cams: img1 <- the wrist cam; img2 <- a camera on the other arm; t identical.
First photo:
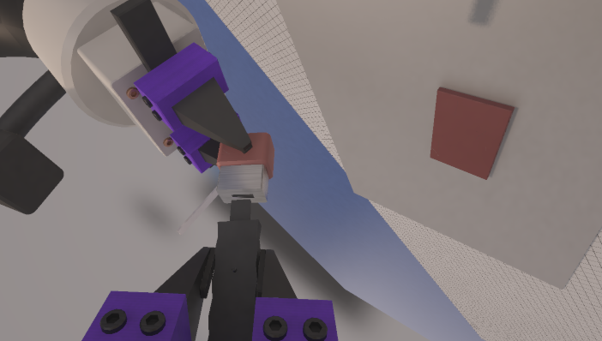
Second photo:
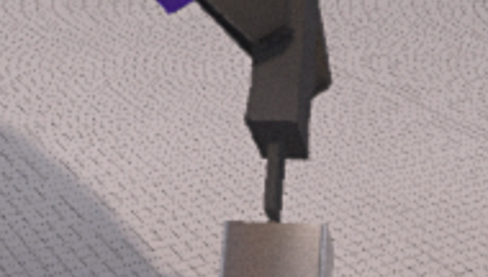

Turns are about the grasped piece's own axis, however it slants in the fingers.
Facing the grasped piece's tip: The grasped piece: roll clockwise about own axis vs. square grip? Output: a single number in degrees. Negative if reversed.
8
